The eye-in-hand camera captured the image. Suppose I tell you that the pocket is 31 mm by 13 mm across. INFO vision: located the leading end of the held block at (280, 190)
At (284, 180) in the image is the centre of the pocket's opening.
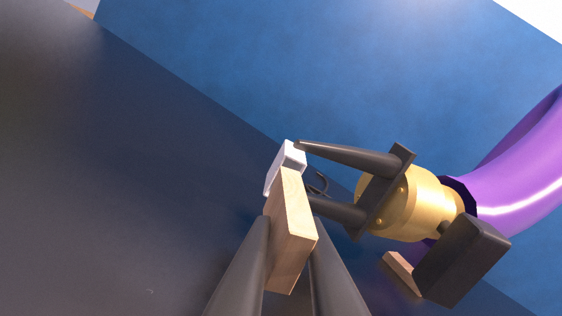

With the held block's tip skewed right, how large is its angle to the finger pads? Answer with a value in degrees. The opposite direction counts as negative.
-5
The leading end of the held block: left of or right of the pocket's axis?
Left
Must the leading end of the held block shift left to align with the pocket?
No
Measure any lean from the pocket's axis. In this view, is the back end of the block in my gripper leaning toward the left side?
No
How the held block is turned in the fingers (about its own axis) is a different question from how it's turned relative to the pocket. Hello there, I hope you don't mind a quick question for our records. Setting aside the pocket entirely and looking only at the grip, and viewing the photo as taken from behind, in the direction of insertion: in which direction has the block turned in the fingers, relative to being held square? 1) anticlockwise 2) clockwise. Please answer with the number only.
2
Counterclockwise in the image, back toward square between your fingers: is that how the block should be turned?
Yes
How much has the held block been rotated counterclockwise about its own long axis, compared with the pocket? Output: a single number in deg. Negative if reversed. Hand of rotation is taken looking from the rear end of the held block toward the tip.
+6
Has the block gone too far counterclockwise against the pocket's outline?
Yes
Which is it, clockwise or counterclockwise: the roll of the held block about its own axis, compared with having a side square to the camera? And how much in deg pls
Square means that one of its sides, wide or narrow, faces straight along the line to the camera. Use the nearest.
26° clockwise
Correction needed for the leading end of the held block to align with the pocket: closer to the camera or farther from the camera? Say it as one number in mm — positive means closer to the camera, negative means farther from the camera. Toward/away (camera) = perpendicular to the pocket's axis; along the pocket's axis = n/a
-8.1
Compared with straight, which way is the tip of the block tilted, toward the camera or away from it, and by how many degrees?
Toward the camera, 2°
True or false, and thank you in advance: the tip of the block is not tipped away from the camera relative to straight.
True
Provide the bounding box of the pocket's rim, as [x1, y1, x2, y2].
[266, 157, 303, 201]
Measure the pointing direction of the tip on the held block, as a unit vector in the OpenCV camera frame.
[-0.06, -0.38, 0.92]
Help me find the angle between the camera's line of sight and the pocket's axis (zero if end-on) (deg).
25
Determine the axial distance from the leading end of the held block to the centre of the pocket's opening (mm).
31.0
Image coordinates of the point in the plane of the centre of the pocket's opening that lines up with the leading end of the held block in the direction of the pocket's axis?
(282, 169)
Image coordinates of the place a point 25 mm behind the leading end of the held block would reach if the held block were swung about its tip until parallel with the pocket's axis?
(279, 214)
